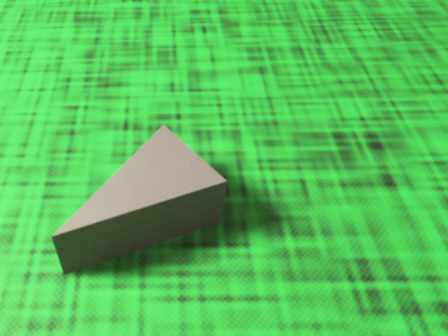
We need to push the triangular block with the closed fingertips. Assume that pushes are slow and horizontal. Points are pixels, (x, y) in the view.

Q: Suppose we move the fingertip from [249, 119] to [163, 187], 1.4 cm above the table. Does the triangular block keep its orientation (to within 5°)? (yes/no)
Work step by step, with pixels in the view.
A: In the view, it goes mostly left.
The center of mass is at [151, 198].
The push's line passes through the center of mass.
Pushing left, through the center of mass, slides it with almost no turn.
Answer: yes
